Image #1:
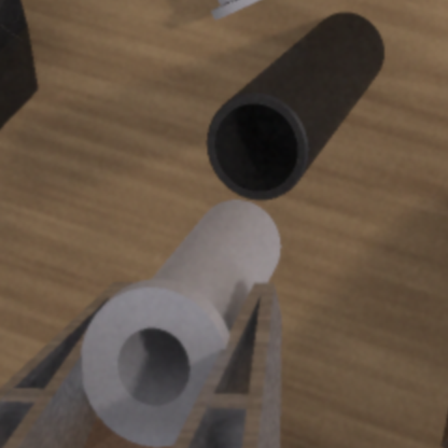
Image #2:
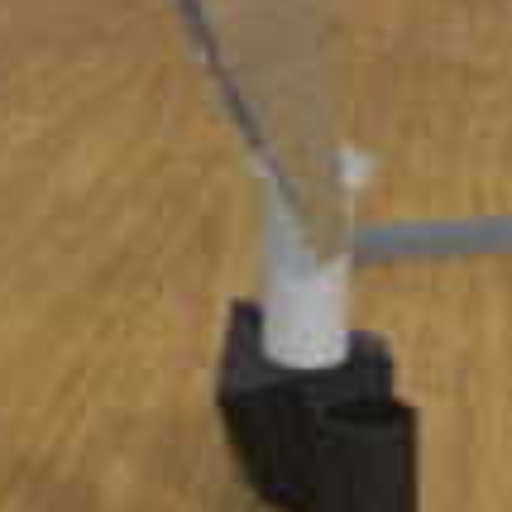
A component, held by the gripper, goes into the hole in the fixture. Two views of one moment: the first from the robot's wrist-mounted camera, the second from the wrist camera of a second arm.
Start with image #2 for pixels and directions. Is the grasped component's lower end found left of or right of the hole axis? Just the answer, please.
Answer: left
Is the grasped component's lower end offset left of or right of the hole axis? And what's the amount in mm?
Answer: 10.0 mm left
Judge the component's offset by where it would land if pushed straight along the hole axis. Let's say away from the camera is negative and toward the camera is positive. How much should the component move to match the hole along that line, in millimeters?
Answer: -2.8 mm
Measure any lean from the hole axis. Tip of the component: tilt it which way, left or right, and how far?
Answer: 3° to the right
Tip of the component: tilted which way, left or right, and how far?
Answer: 3° to the left
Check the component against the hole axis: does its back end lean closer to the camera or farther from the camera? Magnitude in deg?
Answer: 4° closer
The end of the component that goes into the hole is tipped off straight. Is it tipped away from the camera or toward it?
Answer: away
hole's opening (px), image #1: (256, 147)
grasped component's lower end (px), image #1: (237, 244)
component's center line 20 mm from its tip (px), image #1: (189, 314)
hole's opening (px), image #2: (366, 411)
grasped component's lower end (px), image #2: (304, 351)
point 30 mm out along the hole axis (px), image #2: (366, 233)
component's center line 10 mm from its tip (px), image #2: (306, 292)
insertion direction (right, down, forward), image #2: [-0.05, 0.89, 0.46]
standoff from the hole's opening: 11.5 mm
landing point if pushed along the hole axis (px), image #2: (305, 417)
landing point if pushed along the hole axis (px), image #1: (263, 210)
